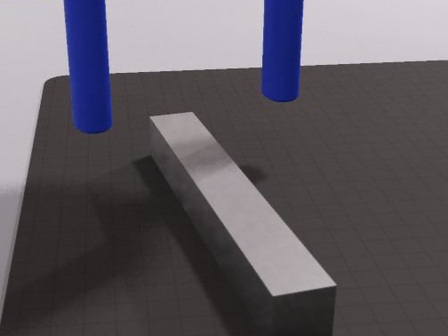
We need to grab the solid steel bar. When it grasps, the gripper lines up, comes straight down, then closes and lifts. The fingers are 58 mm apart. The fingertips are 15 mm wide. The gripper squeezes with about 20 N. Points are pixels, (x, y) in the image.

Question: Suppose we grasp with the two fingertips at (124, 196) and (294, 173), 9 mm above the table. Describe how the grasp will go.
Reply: It's held firmly, and lifts cleanly.
